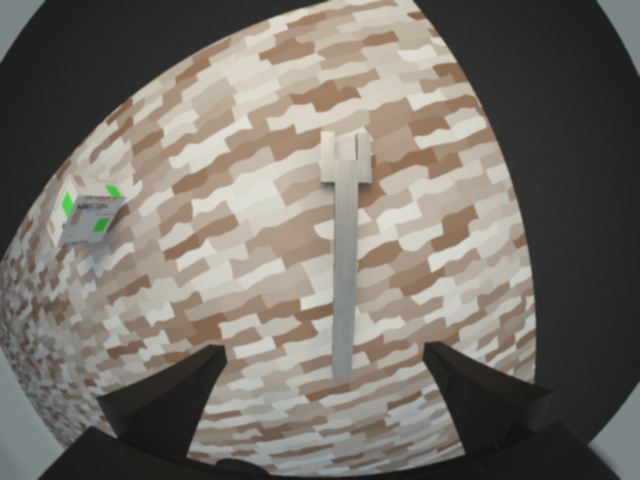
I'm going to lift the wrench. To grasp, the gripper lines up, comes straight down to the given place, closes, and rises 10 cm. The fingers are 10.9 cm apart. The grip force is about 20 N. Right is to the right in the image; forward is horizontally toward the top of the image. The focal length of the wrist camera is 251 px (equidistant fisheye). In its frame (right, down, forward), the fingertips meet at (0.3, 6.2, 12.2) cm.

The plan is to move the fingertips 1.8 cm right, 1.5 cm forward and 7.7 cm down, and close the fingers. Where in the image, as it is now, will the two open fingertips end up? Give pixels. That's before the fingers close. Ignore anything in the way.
(278, 290) and (411, 286)

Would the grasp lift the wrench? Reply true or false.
false

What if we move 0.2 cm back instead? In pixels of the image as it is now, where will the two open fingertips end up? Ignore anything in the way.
(226, 356) and (422, 353)

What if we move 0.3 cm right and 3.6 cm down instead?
(249, 327) and (409, 324)

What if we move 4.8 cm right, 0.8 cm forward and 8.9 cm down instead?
(316, 294) and (436, 288)

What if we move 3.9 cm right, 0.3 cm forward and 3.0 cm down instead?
(300, 330) and (458, 319)

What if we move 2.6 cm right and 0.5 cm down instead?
(273, 353) and (458, 341)

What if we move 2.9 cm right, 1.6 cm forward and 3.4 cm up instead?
(260, 369) and (506, 346)

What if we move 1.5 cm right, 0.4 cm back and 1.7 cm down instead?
(259, 346) and (434, 340)

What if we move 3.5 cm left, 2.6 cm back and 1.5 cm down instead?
(192, 367) and (354, 377)
